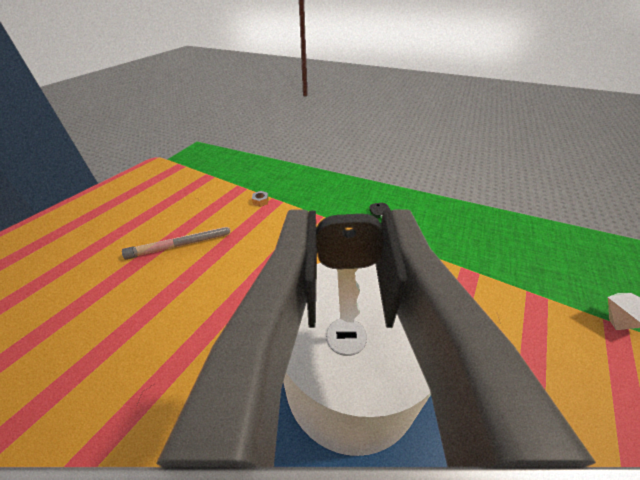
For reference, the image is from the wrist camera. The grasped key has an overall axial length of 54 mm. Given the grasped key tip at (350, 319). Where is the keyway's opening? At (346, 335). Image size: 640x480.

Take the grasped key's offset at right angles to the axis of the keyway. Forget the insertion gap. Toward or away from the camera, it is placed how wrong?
Too much toward the camera
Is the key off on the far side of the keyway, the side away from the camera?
No
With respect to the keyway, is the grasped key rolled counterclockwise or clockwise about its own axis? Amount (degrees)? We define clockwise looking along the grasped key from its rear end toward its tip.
clockwise, 1°
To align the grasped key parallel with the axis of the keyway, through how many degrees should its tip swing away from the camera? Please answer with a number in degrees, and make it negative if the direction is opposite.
-1
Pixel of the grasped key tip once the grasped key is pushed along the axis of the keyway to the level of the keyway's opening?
(348, 337)
